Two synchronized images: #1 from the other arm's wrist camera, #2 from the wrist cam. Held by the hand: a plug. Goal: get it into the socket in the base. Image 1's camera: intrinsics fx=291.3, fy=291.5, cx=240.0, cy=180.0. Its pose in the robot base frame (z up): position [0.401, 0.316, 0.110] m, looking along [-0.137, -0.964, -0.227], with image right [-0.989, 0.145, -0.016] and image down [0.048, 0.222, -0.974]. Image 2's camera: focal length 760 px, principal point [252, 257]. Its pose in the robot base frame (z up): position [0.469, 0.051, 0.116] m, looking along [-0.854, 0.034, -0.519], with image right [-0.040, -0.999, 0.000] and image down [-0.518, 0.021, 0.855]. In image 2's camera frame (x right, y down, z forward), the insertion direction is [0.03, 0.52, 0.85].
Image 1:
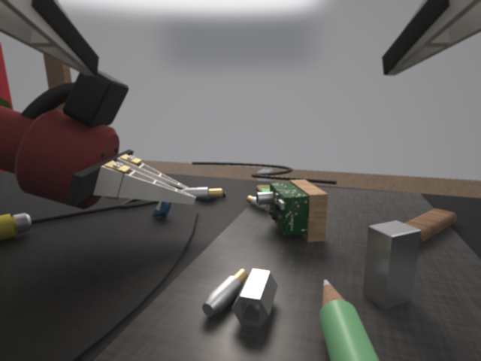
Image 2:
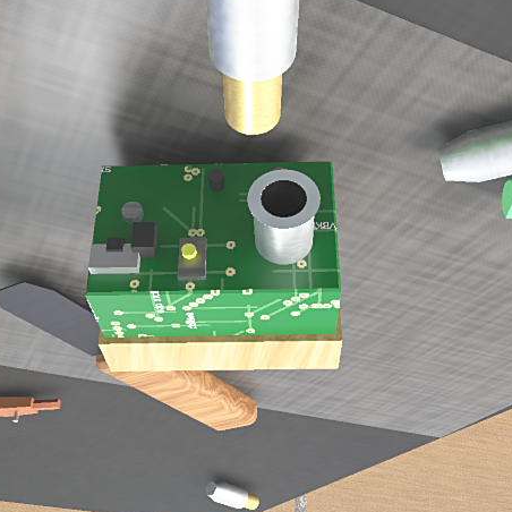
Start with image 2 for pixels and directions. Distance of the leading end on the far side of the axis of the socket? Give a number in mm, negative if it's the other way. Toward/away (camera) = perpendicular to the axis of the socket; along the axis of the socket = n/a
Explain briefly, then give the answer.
Image 2: leading end at [252, 118], socket at [283, 198]
Image 1: leading end at [222, 193], socket at [257, 198]
Let g be the gap along the axis, d the offset away from image 2's camera, and s the offset to the right in image 2
s ≈ -5.0 mm
In image 2 it looks 12.2 mm out along the axis: 0.58 g + 0.81 d + 0.02 s = 12.2
In image 1 it looks 31.6 mm out along the axis: 0.98 g + 0.05 d + 0.18 s = 31.6
Solving: g = 33.6 mm, d = -8.9 mm
Answer: -8.9
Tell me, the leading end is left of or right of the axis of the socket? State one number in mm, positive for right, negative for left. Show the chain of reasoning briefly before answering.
Leading end at [252, 118], socket at [283, 198]
Gap along the axis ≈ 33.6 mm
Pushed straight in, it lands at [258, 237]
Its miss has a component of 26.0 px left
Scale that way ≈ 5.18 px/mm
Offset = 26.0 / 5.18 = 5.0 mm
Answer: -5.0
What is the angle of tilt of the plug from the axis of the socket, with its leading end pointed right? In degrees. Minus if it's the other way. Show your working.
Leading end at [252, 118]
20 mm back along its center line: [252, 15]
If it were straight, that would be at [247, 14]
The difference has a component of 5.3 px right
At about 7.69 px/mm, that's 5.3 / 7.69 = 0.7 mm
Its tail end leans asin(0.7 / 20) = 2° that way, so its leading end points left
Answer: -2
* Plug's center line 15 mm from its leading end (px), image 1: [206, 193]
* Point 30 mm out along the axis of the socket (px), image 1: [226, 200]
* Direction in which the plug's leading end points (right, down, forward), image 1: [0.99, -0.04, 0.10]
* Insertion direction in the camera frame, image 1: [0.99, -0.05, 0.13]
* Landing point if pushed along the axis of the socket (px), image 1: [258, 191]
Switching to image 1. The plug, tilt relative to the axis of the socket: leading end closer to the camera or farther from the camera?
Closer
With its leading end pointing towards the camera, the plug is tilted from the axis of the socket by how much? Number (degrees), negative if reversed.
2
